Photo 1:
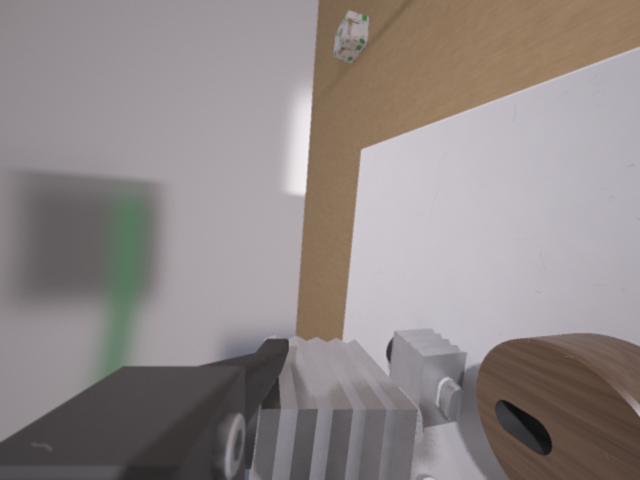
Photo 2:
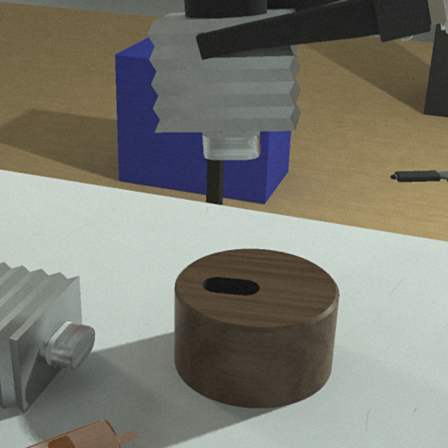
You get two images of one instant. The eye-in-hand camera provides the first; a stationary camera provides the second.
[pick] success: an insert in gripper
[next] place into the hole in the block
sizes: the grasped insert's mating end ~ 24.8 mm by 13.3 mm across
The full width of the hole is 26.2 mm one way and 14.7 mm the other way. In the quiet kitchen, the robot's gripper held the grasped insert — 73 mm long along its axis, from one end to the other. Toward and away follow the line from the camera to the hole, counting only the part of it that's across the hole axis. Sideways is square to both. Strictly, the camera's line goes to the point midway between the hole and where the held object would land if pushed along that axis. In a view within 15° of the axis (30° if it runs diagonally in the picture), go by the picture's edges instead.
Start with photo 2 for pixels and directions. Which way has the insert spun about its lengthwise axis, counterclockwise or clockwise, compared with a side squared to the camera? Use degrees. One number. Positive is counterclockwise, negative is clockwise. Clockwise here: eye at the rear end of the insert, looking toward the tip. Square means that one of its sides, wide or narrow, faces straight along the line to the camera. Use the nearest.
-9
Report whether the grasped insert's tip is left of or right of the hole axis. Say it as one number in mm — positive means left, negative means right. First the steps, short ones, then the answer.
Tip at (232, 156), hole at (230, 286)
Gap along the axis ≈ 57.6 mm
Pushed straight in, it lands at (227, 272)
Its miss has a component of 3.5 px left
Scale that way ≈ 2.18 px/mm
Offset = 3.5 / 2.18 = 1.6 mm
Answer: 1.6
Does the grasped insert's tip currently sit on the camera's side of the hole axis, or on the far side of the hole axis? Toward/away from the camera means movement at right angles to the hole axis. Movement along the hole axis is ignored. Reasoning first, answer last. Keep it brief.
Photo 2: tip at (232, 156), hole at (230, 286)
Photo 1: tip at (407, 412), hole at (520, 425)
Let g be the gap along the axis, d the offset away from photo 2's camera, and s the offset to the right in photo 2
s ≈ -1.6 mm
In photo 2 it looks 56.3 mm out along the axis: 0.87 g + 0.49 d = 56.3
In photo 1 it looks -11.5 mm across the axis (down is positive): -0.83 d + 0.56 s = -11.5
Solving: g = 57.5 mm, d = 12.8 mm
Answer: Far side
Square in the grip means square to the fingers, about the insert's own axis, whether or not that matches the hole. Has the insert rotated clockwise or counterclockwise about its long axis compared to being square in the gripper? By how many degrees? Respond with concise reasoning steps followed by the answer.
Across its tip, its midline runs from (205, 156) to (258, 156)
Square in the fingers, that would run from (205, 156) to (258, 156)
So it's rolled about 0°
Answer: 0°
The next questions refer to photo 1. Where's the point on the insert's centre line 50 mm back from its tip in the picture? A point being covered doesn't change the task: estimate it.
(283, 412)
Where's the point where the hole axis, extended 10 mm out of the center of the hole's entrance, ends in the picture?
(503, 429)
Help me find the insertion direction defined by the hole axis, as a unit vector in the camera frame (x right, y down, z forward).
[0.96, 0.03, 0.29]
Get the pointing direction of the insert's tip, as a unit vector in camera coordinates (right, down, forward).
[0.97, 0.13, 0.20]
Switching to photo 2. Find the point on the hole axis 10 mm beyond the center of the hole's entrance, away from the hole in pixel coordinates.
(231, 266)
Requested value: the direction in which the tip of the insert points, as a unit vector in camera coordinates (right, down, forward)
[0.05, 0.94, 0.35]
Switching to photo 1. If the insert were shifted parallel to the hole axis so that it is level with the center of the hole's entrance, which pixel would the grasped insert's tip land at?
(514, 394)
